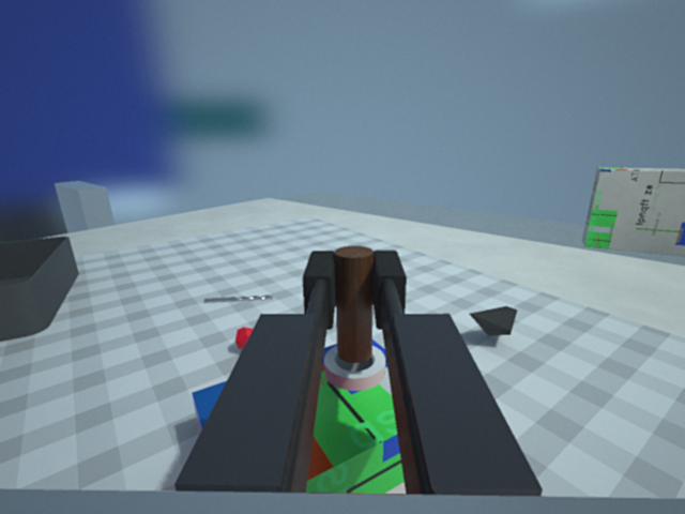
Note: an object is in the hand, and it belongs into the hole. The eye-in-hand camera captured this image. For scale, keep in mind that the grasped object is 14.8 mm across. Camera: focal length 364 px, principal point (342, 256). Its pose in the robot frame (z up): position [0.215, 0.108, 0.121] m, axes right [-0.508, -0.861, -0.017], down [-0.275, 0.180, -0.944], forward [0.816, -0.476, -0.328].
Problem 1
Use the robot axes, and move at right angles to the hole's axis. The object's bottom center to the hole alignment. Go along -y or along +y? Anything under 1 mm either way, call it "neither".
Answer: neither
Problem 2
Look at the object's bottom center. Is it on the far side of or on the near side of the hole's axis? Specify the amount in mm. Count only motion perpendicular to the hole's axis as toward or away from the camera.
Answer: 0 mm
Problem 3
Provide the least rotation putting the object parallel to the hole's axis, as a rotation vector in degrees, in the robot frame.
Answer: [0, 0, 0]
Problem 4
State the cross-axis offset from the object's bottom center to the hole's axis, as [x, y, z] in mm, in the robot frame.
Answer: [0.1, -0.1, 0.0]
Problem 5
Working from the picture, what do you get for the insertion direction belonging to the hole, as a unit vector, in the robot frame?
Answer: [0.00, 0.00, -1.00]
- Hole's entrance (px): (354, 358)
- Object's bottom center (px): (354, 352)
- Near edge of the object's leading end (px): (354, 363)
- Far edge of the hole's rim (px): (354, 348)
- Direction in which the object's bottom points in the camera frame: [0.02, 0.95, 0.33]
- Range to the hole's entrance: 15.9 cm
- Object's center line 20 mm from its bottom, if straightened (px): (354, 309)
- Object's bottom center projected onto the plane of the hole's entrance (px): (354, 358)
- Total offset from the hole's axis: 0 mm
